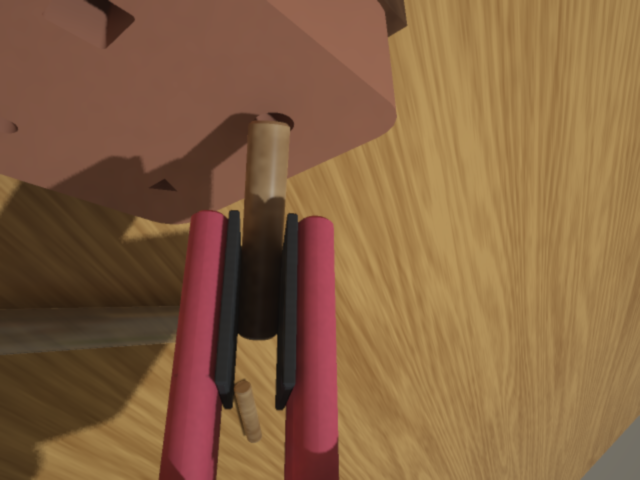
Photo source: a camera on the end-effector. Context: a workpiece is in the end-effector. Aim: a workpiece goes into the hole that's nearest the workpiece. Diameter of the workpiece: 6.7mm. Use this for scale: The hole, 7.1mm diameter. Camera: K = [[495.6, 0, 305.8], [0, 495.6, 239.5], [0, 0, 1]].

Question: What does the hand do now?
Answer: Tilt the workpiece's tail end 4.0° right and 27.1° closer to the camera, pivoting on its tip. Shift the workpiece 0.6 mm right and 4.5 mm farther from the camera. Then push it straight in.
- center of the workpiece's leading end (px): [269, 123]
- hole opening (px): [273, 124]
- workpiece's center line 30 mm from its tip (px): [258, 306]
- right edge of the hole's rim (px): [294, 124]
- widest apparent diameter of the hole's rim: 42 px
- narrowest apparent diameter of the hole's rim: 24 px
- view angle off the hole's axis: 56.1°
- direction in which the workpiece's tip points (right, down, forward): [0.07, -0.99, -0.10]
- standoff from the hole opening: 2.7 mm
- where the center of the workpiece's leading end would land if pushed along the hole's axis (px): [269, 108]
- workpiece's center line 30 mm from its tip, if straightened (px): [271, 306]
